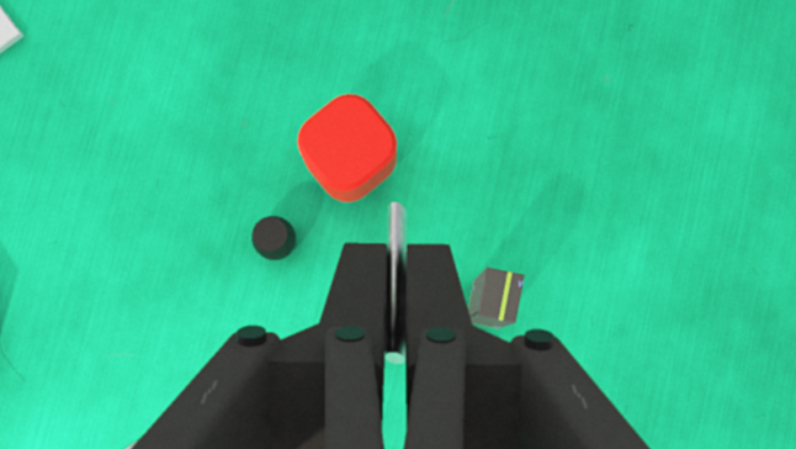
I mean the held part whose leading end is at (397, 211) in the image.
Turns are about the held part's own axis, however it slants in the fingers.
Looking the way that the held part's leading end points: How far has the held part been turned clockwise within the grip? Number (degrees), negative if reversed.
-7
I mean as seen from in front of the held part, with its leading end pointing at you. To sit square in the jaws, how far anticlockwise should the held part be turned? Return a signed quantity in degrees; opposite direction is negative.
+7
